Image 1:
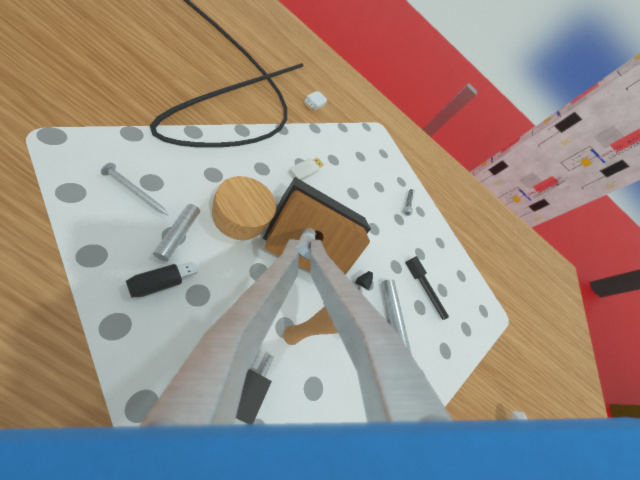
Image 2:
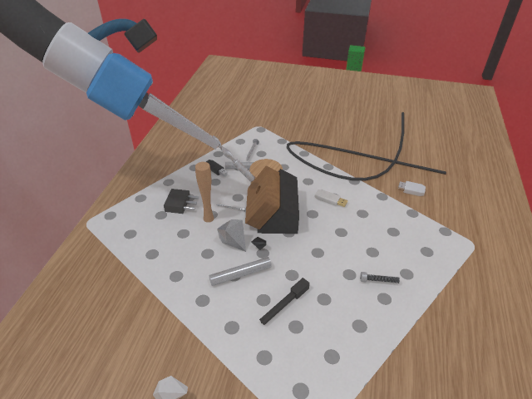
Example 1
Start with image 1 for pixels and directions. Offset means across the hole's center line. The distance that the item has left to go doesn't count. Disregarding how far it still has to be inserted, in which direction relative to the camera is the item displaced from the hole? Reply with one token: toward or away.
toward
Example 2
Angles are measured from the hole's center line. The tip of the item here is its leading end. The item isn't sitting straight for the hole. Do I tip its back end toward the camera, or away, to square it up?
Away
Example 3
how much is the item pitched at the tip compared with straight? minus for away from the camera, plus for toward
-19°
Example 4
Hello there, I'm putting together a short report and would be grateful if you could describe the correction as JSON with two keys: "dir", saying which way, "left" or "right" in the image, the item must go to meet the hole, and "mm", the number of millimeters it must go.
{"dir": "right", "mm": 5.4}
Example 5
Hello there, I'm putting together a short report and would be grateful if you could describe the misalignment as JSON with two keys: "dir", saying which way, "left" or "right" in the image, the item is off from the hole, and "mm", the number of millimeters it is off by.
{"dir": "left", "mm": 5.4}
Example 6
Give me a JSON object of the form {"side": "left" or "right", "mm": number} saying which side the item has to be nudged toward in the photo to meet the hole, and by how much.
{"side": "right", "mm": 5.4}
